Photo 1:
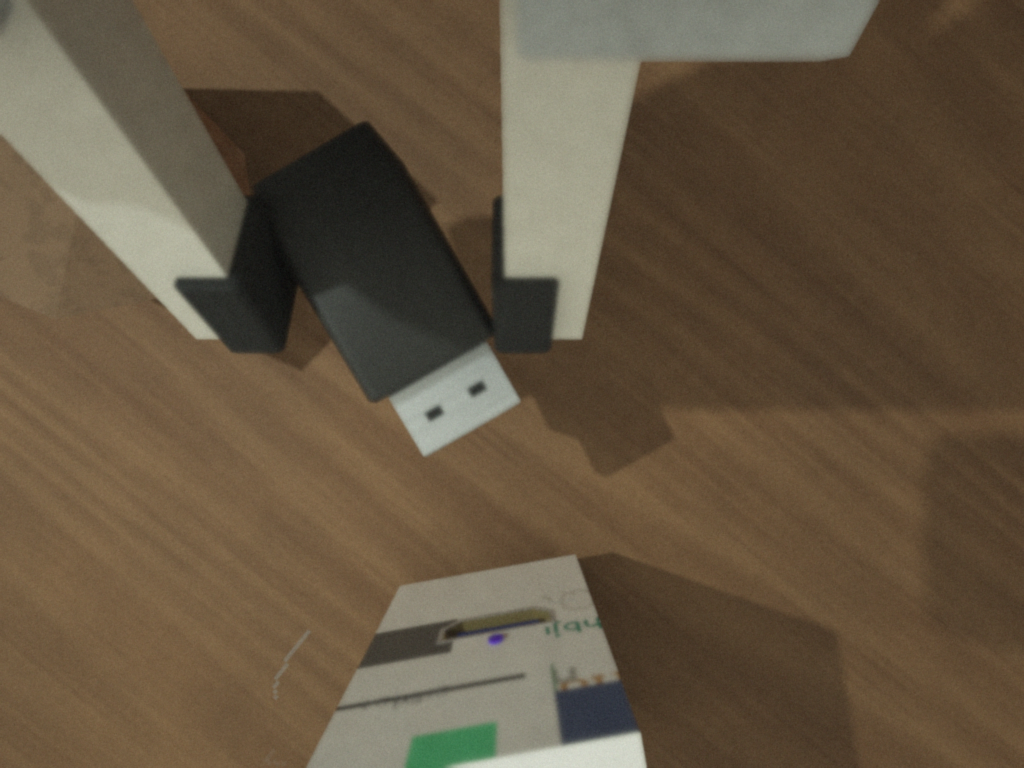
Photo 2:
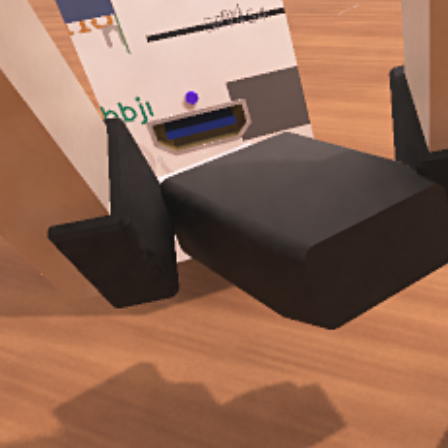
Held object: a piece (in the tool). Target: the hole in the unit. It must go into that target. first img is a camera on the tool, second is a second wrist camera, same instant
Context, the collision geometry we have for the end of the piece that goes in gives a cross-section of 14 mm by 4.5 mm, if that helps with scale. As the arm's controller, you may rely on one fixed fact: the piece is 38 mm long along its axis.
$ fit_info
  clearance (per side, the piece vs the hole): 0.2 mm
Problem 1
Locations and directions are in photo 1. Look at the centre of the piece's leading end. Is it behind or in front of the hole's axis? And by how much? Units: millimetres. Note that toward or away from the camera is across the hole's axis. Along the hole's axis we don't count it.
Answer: 3.1 mm in front
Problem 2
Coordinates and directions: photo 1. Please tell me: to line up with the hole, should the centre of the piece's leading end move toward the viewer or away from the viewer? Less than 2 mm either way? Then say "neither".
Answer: away
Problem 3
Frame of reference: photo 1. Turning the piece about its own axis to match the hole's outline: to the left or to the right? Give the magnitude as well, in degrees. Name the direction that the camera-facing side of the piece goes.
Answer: 0°
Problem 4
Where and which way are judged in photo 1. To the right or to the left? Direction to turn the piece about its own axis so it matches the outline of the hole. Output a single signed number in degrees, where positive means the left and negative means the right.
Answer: 0
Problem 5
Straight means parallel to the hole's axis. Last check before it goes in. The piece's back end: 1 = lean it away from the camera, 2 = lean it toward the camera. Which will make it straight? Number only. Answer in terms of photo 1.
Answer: 1
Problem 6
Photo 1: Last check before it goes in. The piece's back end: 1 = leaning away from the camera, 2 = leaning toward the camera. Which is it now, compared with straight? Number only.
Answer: 2
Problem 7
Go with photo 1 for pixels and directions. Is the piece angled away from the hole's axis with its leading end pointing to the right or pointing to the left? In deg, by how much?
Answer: 20° right
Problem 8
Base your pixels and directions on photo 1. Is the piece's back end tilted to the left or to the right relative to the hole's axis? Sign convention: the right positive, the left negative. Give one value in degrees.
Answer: -20
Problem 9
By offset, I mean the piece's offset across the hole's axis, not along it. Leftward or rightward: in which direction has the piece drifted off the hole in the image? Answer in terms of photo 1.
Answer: Rightward
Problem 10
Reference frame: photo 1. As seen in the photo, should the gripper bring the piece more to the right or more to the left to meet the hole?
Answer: It should bring it more to the left.
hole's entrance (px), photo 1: (497, 622)
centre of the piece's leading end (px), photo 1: (473, 427)
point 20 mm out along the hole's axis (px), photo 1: (470, 477)
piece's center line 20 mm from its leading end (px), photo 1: (393, 291)
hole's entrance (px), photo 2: (202, 129)
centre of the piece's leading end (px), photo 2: (206, 177)
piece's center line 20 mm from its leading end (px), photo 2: (285, 211)
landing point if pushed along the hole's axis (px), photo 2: (185, 114)
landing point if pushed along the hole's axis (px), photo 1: (510, 629)
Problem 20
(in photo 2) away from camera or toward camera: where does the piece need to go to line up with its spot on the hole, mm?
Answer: away from camera, 3.0 mm
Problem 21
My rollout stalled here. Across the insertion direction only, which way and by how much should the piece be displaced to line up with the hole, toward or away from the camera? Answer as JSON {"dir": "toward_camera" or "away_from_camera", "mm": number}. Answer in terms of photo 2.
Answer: {"dir": "away_from_camera", "mm": 3.0}
